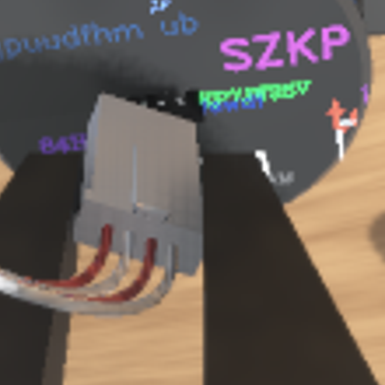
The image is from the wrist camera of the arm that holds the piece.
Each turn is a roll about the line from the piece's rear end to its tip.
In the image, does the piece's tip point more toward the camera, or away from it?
Away
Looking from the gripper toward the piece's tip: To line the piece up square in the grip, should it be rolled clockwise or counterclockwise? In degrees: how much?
Counterclockwise, 21°
